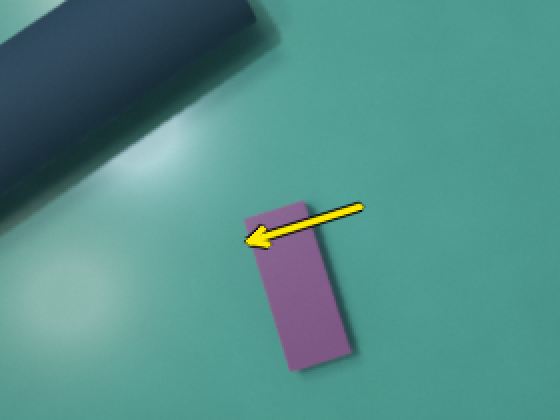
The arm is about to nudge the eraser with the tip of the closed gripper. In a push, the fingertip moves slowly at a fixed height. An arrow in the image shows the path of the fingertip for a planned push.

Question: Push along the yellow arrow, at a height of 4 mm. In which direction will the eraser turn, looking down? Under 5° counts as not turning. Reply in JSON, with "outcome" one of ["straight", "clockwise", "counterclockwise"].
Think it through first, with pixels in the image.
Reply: The push goes from [359, 206] to [249, 241].
In the image, it goes mostly left.
The center of mass is at [297, 284].
The push's line passes above the center of mass.
Pushing left, above the center of mass, turns it counterclockwise.
Answer: {"outcome": "counterclockwise"}
